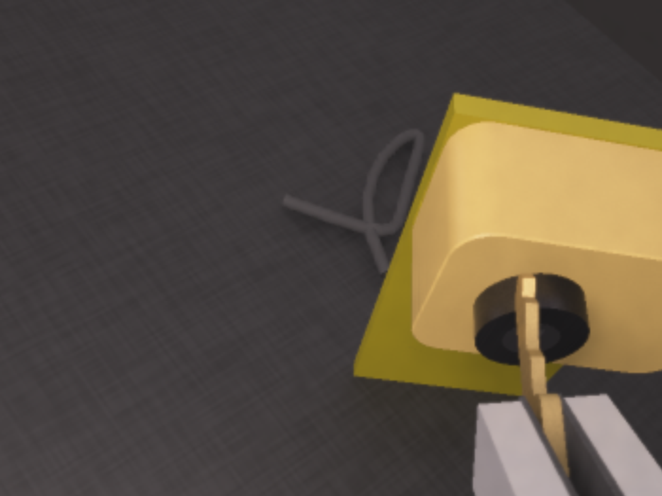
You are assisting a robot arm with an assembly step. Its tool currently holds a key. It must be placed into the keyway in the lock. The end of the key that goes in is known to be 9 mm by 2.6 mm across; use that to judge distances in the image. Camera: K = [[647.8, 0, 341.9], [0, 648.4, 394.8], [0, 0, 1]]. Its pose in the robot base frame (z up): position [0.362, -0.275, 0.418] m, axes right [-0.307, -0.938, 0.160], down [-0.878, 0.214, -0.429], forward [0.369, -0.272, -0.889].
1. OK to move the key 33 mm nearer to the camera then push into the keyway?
Not yet. That move goes the wrong way. Turn the key 10.4° clockwise, as seen from its tail end. Move the key 33 mm further from the camera. Then push it straight in.

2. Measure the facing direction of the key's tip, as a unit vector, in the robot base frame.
[0.93, -0.36, 0.00]

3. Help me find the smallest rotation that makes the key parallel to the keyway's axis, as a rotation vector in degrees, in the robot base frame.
[0, 0, 0]

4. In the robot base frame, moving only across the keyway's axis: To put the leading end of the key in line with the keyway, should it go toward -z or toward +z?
-z

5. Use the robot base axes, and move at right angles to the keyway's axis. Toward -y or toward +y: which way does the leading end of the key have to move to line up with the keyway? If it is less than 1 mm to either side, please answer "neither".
-y

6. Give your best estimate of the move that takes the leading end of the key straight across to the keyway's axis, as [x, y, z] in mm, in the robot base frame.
[-5.3, -13.9, -29.7]

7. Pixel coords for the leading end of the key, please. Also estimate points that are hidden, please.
(524, 277)

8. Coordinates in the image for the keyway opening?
(531, 339)

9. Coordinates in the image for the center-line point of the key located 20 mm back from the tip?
(531, 356)

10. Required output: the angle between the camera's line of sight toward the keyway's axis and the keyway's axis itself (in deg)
59.3°

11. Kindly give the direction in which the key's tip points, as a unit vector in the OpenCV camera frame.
[0.05, -0.90, 0.44]

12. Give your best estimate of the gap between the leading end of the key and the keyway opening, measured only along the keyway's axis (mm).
4 mm

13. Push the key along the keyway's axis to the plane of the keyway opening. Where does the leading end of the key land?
(523, 263)

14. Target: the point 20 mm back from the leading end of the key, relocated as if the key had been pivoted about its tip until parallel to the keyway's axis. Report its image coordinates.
(531, 356)
